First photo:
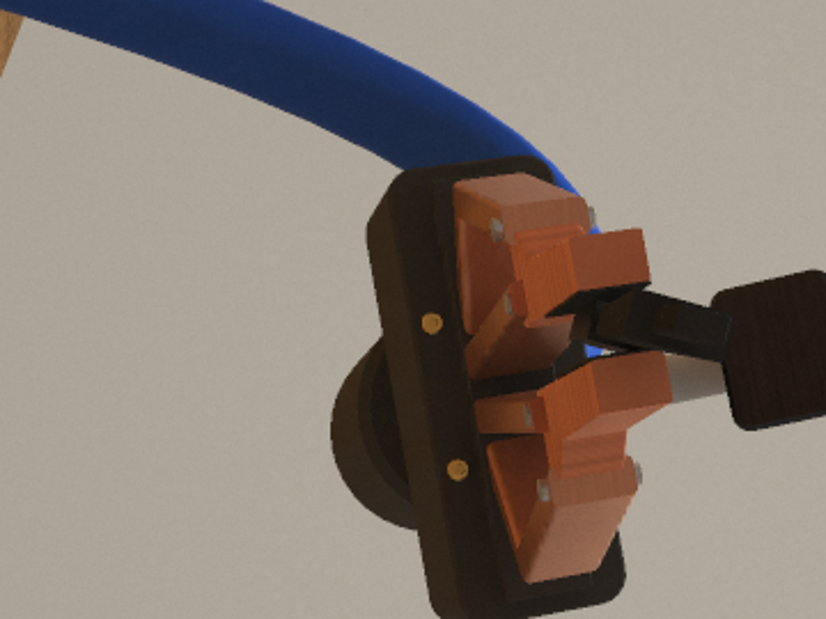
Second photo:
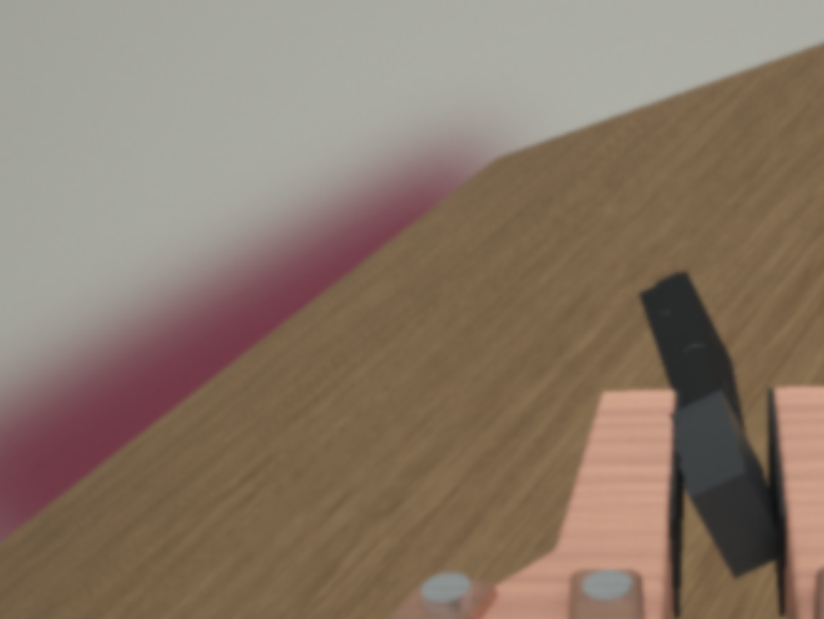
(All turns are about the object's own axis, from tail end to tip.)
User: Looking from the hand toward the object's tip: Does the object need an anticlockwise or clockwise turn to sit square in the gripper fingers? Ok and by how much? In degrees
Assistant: 23° clockwise
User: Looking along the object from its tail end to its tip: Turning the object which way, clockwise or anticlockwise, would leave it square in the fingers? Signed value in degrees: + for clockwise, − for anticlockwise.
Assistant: 23
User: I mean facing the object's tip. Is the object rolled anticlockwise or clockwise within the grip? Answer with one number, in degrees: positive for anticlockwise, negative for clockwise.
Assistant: -23
